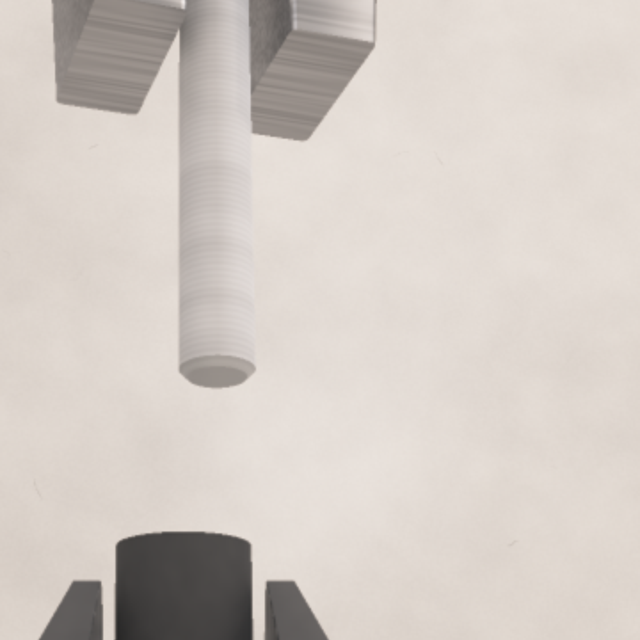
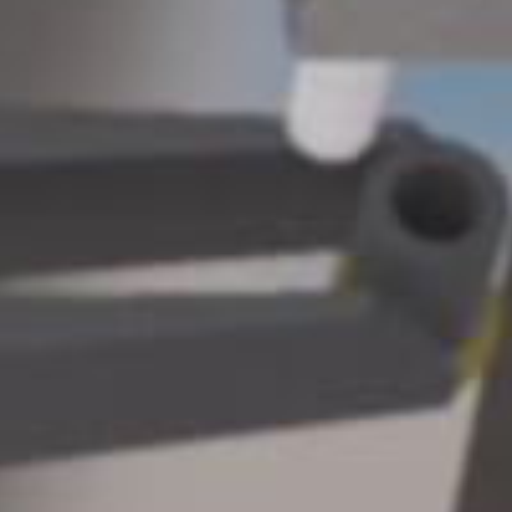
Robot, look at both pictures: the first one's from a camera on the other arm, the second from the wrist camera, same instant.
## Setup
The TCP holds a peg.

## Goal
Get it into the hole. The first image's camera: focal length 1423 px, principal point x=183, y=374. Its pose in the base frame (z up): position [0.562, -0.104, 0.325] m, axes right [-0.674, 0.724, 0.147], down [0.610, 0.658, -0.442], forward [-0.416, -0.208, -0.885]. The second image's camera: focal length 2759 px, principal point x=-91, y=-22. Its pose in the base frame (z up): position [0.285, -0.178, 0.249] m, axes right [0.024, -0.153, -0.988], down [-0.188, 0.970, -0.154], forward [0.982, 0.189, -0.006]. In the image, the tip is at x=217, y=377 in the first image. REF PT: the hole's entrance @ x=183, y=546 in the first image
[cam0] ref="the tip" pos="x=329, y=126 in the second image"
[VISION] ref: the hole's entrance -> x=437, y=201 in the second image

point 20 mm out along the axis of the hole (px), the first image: x=183, y=346
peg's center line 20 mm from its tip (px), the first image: x=215, y=182
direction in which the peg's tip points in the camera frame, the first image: [0.00, 0.93, -0.36]
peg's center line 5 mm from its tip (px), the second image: x=337, y=95
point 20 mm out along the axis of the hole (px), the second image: x=467, y=79
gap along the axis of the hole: 13 mm
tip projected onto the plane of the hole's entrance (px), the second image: x=316, y=205
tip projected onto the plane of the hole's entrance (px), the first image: x=218, y=522
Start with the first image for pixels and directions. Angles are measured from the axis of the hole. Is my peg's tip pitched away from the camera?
No.
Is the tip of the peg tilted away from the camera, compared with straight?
No
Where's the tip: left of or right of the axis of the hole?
right
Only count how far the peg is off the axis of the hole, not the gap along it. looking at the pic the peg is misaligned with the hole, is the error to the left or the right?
to the right
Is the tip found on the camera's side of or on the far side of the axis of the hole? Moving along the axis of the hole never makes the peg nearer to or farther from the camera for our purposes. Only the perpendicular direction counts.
camera's side
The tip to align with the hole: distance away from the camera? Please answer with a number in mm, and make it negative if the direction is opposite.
10
